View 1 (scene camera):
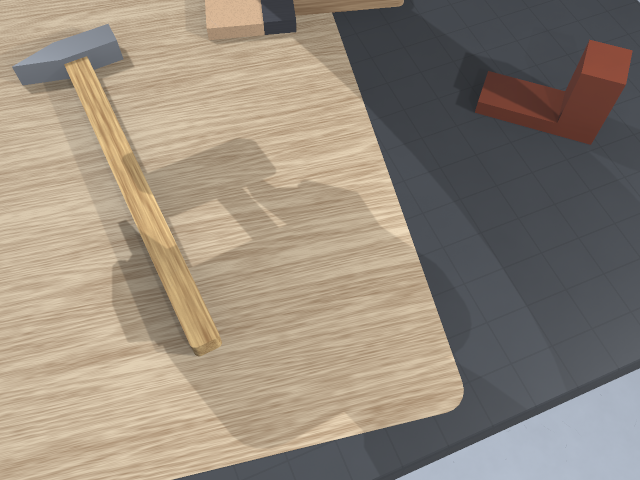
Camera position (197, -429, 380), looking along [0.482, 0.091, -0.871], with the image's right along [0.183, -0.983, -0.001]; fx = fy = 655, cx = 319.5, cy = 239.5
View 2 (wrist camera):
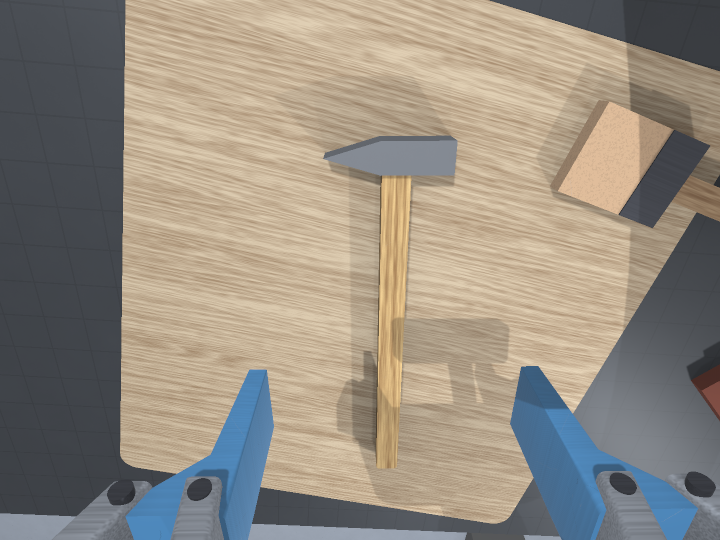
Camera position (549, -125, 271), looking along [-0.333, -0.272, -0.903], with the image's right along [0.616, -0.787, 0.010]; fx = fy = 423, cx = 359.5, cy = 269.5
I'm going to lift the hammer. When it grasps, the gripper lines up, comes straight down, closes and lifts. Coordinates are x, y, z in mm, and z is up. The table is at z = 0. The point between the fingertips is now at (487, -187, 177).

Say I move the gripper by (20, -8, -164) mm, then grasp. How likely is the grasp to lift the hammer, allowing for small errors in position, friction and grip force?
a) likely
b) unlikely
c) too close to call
c
